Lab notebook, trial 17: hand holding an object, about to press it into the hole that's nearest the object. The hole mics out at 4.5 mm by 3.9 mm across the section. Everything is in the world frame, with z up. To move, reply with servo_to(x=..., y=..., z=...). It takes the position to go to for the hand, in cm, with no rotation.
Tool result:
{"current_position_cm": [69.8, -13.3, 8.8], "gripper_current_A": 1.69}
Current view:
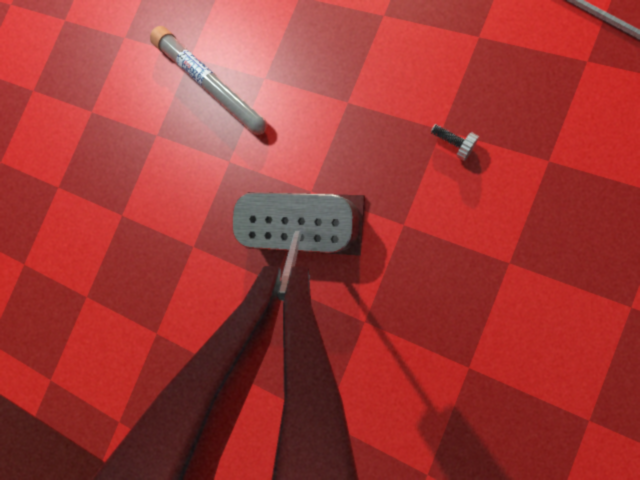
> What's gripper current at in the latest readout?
1.69 A
